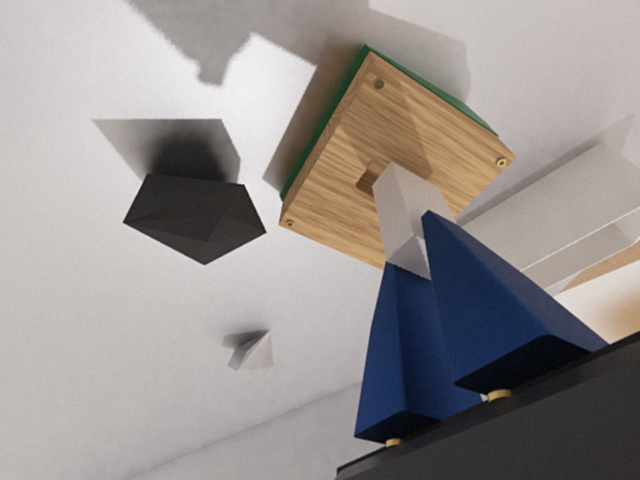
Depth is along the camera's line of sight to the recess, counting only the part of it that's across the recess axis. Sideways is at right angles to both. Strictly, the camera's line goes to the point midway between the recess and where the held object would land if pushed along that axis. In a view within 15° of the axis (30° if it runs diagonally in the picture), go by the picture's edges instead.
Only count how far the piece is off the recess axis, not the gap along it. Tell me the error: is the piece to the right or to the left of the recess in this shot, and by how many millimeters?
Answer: To the right, 7.1 millimeters
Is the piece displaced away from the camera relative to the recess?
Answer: No
